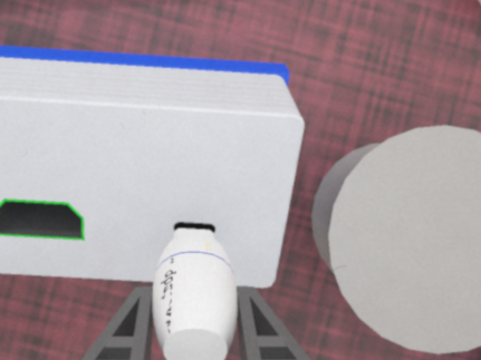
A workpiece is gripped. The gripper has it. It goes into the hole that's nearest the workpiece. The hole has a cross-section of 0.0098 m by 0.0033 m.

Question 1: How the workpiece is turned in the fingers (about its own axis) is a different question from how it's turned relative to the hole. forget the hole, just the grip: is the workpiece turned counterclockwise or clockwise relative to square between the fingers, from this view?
clockwise
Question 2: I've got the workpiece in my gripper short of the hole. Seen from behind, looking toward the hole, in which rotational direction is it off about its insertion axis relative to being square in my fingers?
Clockwise
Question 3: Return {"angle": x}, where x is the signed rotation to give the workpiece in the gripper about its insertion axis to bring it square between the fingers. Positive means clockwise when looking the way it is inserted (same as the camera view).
{"angle": -4.7}
